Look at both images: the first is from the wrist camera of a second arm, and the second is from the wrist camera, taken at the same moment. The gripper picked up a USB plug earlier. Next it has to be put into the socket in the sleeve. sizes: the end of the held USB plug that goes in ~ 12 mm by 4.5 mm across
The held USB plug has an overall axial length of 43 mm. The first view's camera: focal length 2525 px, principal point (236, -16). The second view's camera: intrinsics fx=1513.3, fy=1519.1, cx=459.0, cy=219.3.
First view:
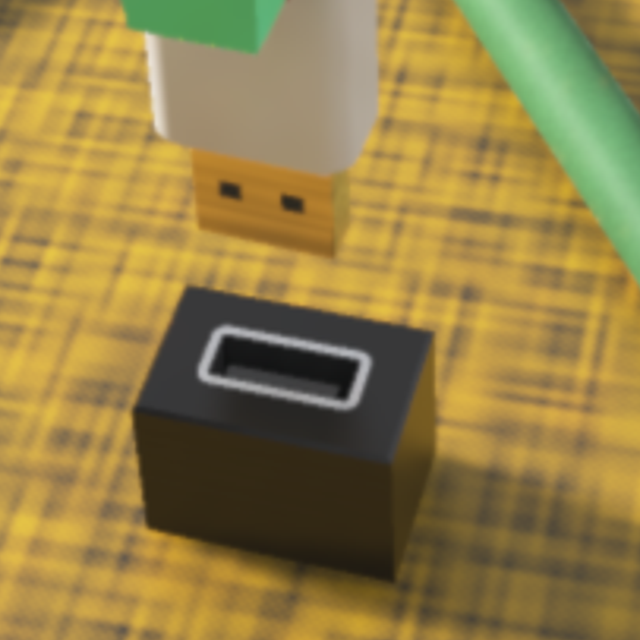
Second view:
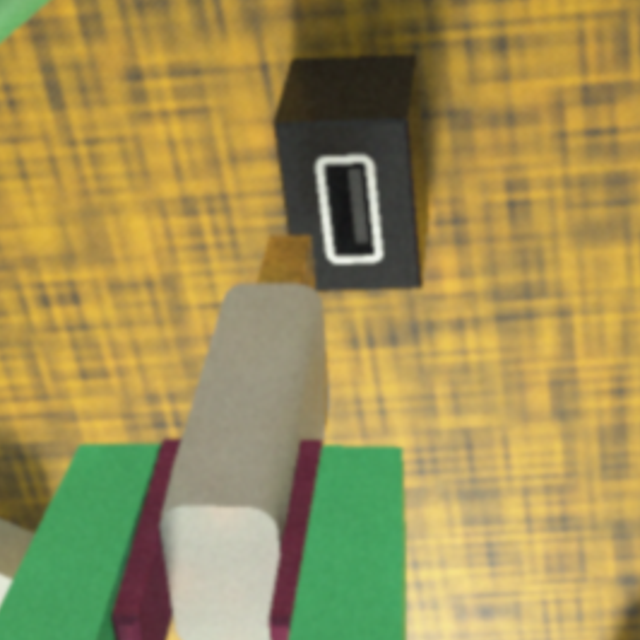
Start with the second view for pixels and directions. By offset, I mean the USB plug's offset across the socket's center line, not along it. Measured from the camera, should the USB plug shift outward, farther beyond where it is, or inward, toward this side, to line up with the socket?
Inward
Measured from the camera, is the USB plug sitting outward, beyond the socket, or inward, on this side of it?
Outward
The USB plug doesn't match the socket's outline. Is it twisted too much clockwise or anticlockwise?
clockwise
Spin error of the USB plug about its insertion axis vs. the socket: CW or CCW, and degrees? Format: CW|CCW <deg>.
CW 3
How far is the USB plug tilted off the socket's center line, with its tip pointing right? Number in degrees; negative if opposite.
0
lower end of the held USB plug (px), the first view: (273, 227)
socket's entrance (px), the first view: (284, 367)
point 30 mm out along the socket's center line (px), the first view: (265, 105)
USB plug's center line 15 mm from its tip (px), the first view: (265, 93)
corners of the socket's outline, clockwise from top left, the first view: (222, 332), (362, 360), (347, 403), (205, 374)
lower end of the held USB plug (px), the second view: (294, 282)
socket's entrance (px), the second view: (349, 210)
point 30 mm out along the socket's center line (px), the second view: (320, 377)
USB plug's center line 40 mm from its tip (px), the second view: (232, 552)
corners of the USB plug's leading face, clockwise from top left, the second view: (268, 234), (311, 234), (318, 328), (277, 328)
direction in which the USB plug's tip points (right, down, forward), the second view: [0.04, -0.53, 0.85]
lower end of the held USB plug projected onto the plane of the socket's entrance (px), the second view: (306, 225)
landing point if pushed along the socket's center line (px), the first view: (280, 319)
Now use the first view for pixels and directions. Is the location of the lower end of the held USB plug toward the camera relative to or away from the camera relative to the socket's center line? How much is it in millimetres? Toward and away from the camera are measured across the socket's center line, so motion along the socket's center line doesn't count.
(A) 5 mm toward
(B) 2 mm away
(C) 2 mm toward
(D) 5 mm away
D
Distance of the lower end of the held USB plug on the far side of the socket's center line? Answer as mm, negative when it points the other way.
5
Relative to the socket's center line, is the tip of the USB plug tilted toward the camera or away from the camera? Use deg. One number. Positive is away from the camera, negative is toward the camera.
0
